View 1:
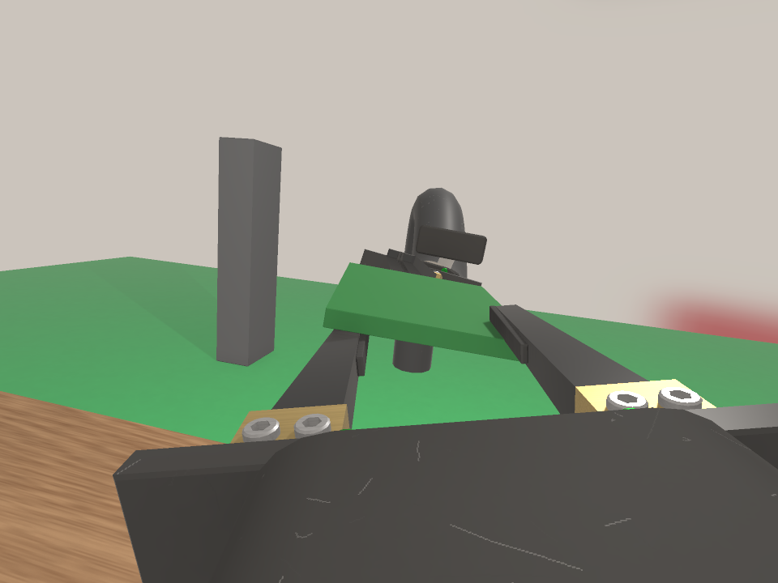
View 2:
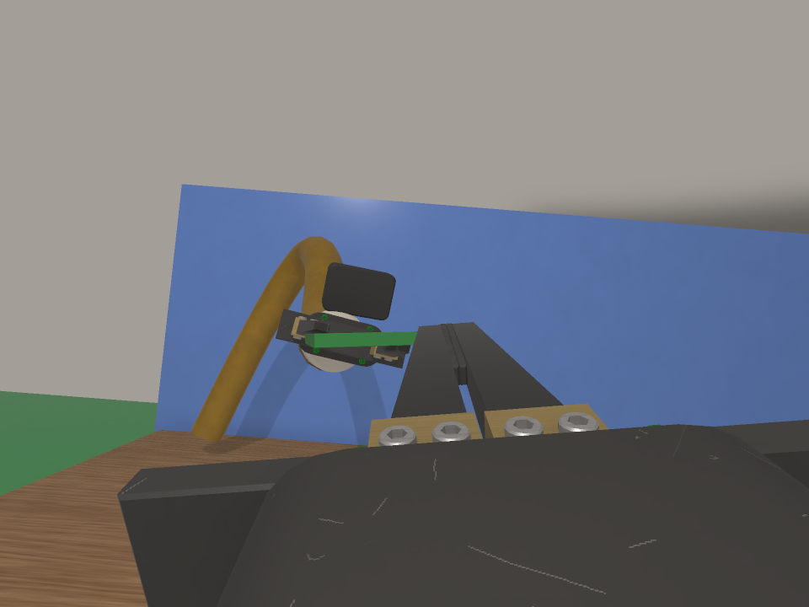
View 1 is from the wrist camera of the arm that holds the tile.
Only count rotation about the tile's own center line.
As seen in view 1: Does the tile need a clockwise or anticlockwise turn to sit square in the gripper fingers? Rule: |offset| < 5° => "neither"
Anticlockwise
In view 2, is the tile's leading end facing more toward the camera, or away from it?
Toward
